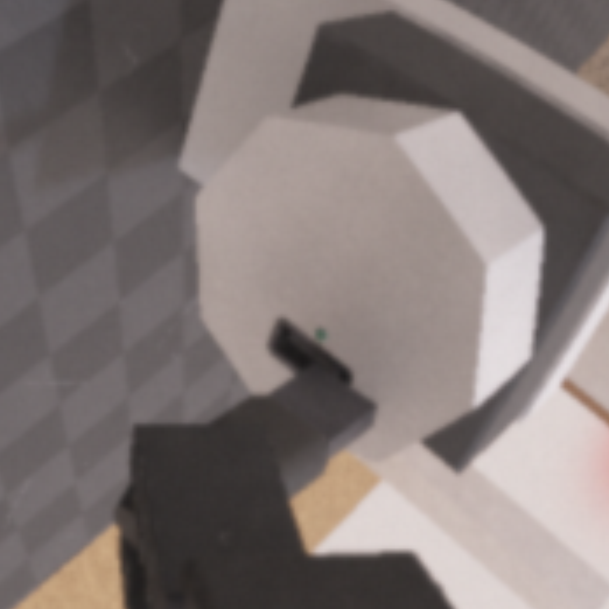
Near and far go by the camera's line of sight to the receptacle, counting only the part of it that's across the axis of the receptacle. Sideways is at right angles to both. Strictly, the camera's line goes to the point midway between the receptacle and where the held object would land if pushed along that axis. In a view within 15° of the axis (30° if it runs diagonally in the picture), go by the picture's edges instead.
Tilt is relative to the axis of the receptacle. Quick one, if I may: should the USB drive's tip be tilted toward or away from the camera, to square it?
Away
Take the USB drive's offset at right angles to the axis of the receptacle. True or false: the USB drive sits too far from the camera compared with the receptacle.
False
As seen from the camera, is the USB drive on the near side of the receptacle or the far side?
near
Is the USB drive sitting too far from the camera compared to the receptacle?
No
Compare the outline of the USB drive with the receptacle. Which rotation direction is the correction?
Clockwise
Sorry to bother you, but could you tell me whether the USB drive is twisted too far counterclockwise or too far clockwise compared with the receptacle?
Counterclockwise
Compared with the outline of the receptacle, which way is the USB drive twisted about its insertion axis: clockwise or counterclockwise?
It's twisted counterclockwise.
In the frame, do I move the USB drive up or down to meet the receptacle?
up
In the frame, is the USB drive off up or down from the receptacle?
down
